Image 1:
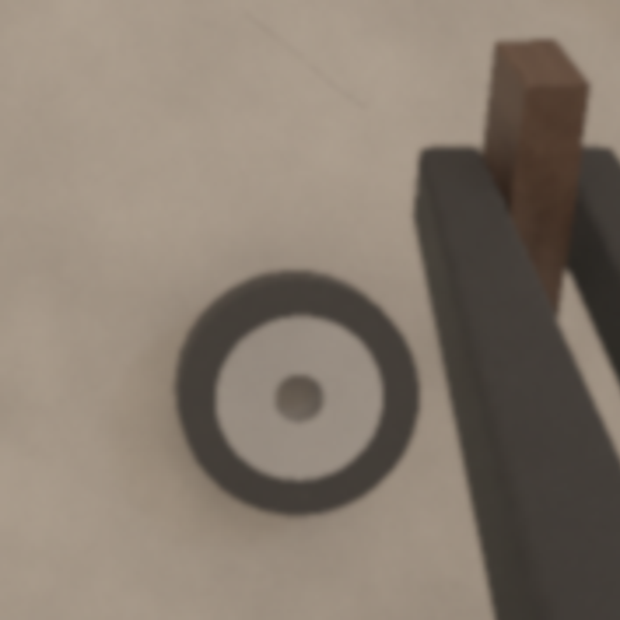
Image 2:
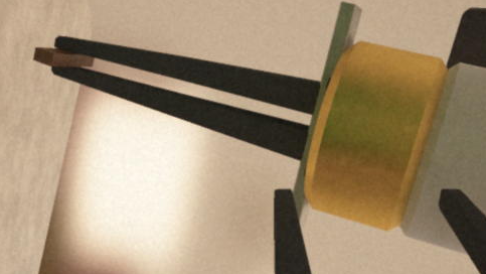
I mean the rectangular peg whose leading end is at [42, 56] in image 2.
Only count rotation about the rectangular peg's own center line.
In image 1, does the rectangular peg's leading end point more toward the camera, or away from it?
Away
